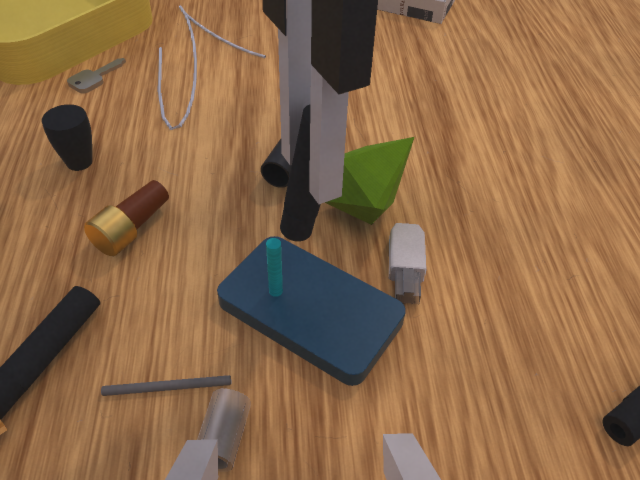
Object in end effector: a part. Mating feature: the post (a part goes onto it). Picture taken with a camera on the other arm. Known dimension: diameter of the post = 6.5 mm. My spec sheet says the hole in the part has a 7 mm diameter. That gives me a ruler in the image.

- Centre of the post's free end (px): (273, 243)
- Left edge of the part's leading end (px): (279, 227)
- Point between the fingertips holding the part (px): (310, 174)
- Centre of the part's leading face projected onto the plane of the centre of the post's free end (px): (296, 231)
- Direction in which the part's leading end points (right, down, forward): [-0.18, 0.61, 0.77]
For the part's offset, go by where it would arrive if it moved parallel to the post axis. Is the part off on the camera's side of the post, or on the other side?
the other side
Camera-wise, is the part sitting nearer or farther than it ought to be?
farther
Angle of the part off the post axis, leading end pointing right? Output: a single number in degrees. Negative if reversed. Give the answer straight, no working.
-9
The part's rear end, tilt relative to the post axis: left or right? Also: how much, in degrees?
Right, 9 degrees
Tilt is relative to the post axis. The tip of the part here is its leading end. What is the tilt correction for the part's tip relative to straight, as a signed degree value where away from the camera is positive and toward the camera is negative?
-4°
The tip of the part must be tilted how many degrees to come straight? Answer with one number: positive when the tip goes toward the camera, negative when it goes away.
+4°
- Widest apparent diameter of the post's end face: 15 px
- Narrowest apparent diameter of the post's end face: 11 px
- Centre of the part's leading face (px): (296, 229)
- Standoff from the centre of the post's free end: 1.5 mm
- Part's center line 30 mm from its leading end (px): (307, 181)
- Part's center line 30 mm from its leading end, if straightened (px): (295, 177)
